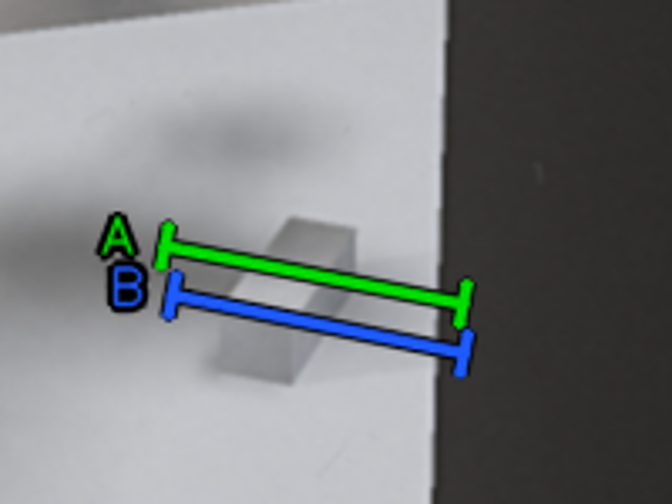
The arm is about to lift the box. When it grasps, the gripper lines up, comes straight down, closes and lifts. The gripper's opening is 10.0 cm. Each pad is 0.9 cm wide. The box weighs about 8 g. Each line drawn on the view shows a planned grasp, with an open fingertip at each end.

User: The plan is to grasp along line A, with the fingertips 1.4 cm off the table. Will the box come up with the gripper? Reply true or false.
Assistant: true
